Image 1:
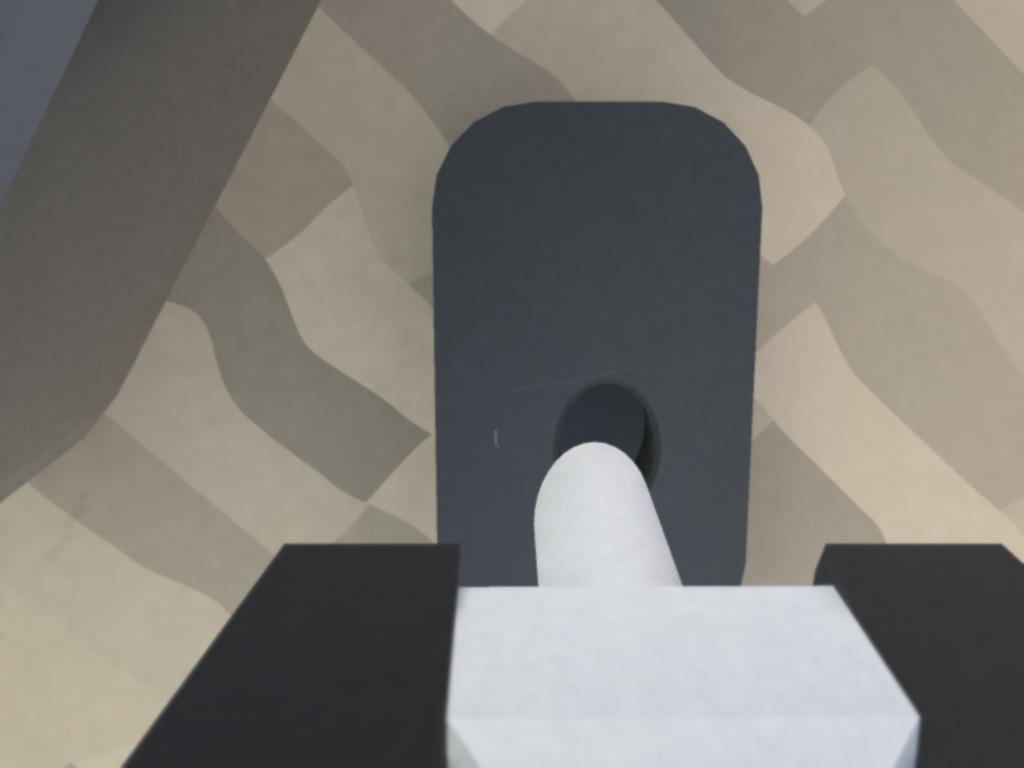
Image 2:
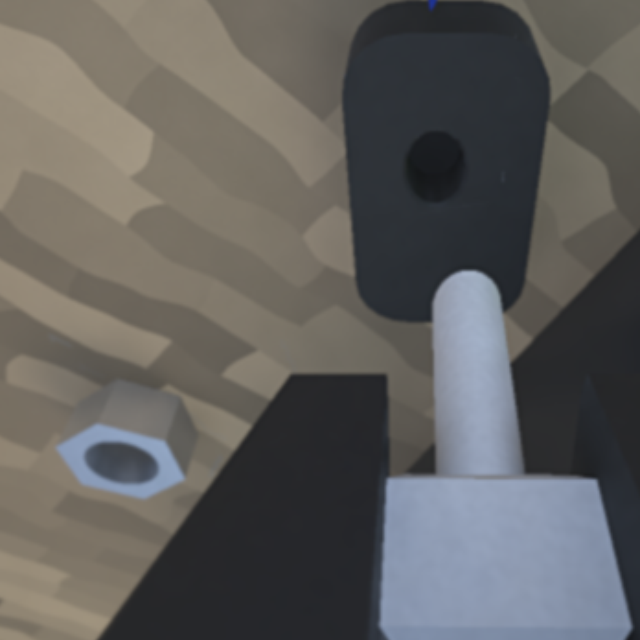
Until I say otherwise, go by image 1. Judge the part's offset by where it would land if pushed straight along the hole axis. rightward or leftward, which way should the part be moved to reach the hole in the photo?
rightward

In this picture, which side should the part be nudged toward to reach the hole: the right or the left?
It should be nudged toward the right.

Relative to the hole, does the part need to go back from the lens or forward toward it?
Back from the lens, 2.8 mm.

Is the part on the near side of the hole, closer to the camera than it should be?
Yes
